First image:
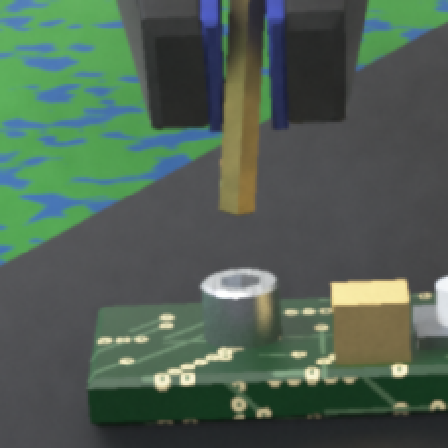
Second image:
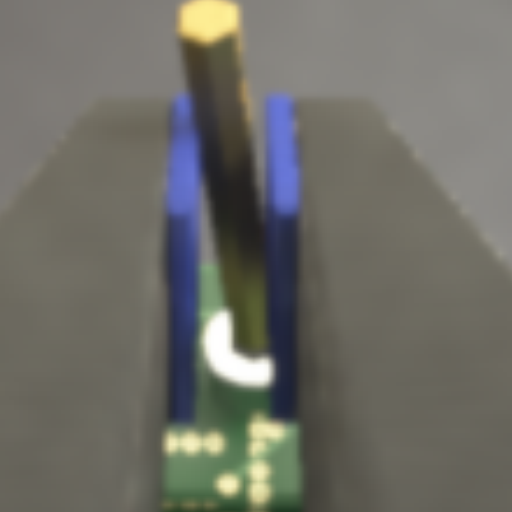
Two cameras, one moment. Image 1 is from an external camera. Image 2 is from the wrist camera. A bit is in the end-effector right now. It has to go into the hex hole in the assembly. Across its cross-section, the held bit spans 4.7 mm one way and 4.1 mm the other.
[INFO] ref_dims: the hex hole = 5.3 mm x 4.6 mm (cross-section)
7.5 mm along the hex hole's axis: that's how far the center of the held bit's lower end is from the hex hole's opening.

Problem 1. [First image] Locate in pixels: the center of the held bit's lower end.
[237, 209]
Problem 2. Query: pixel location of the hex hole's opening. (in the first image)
[240, 280]
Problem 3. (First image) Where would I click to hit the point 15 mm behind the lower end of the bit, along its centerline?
[243, 84]
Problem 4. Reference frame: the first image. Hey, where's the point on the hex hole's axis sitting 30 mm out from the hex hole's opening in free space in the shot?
[226, 21]
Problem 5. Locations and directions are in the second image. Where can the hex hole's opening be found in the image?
[252, 341]
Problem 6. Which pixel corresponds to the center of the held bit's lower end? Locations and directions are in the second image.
[253, 332]
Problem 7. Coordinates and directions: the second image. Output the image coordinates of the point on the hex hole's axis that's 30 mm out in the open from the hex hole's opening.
[256, 148]
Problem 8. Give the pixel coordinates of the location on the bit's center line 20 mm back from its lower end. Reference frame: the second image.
[231, 183]
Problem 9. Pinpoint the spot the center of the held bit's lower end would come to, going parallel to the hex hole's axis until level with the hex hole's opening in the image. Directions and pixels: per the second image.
[253, 374]
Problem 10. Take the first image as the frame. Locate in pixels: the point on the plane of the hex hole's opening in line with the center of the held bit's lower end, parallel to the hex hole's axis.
[240, 271]
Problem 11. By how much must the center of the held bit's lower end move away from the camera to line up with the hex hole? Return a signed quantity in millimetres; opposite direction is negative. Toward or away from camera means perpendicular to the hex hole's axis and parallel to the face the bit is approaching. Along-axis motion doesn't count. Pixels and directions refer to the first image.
-3
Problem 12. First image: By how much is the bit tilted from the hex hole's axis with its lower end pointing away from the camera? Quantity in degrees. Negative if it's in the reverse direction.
6
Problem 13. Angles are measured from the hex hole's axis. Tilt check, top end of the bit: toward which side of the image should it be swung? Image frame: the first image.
Left
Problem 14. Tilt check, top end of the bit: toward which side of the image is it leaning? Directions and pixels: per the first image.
Right
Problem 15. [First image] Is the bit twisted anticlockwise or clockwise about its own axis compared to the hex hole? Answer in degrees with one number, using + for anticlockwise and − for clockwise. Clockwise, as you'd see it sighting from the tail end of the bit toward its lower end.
0
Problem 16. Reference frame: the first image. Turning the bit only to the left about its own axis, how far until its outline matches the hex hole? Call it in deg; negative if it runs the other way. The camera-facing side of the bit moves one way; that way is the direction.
0
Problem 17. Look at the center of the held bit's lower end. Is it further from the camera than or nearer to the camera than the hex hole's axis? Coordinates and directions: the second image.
nearer
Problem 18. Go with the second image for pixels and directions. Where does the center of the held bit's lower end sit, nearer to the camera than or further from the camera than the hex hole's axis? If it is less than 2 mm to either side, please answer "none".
nearer
